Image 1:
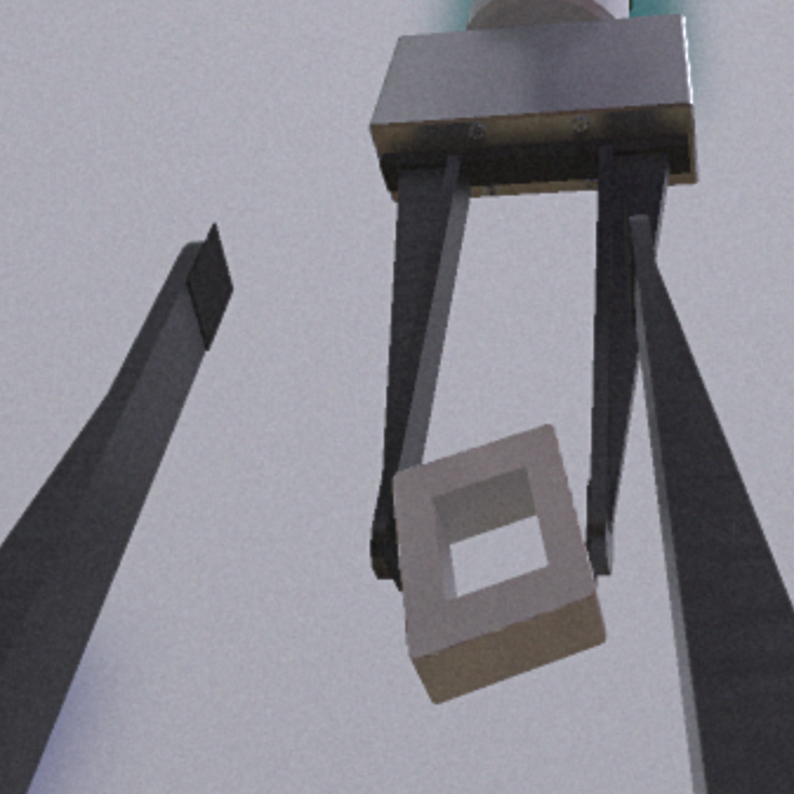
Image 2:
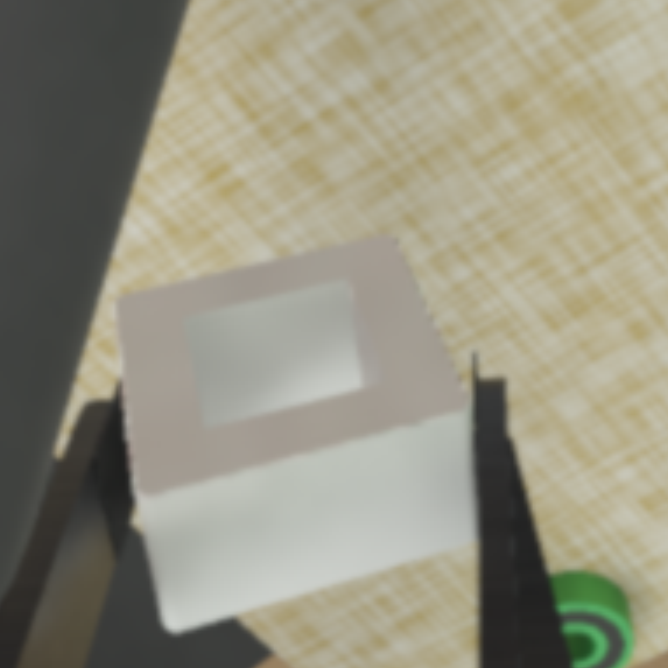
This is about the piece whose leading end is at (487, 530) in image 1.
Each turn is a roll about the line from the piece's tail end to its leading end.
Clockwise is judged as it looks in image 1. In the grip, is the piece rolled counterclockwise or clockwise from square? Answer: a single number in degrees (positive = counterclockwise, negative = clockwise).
17
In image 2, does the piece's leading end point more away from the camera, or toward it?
toward
